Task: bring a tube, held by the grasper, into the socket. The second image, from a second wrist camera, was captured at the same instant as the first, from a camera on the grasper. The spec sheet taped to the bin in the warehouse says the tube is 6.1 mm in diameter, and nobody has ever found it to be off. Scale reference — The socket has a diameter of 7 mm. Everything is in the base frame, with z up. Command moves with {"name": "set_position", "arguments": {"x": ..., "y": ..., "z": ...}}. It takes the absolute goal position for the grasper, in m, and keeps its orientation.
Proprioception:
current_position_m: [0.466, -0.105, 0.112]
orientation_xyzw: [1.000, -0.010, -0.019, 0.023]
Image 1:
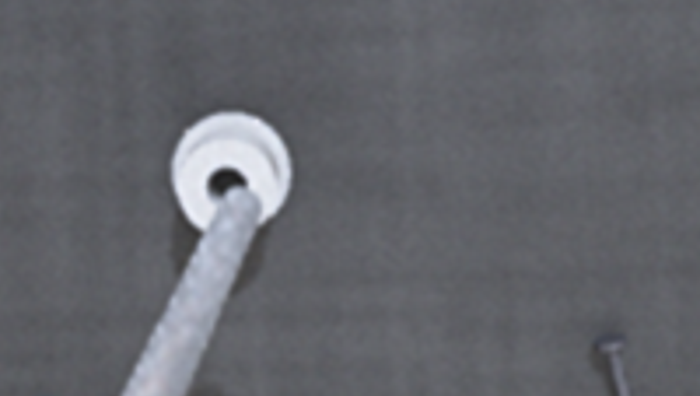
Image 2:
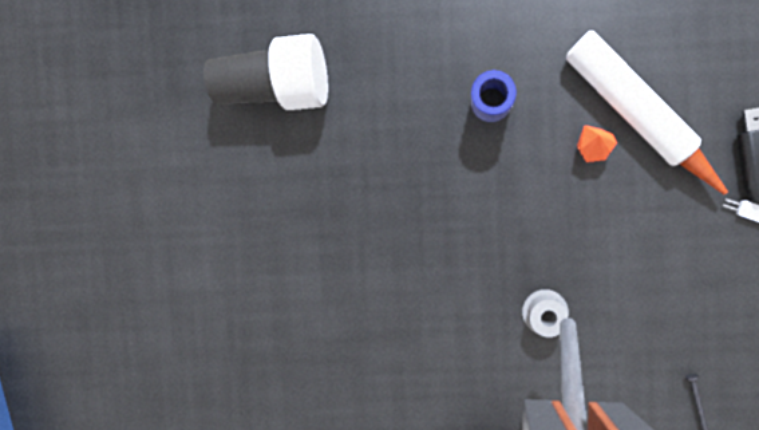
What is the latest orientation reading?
[1.000, -0.010, -0.019, 0.023]

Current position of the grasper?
[0.466, -0.105, 0.112]
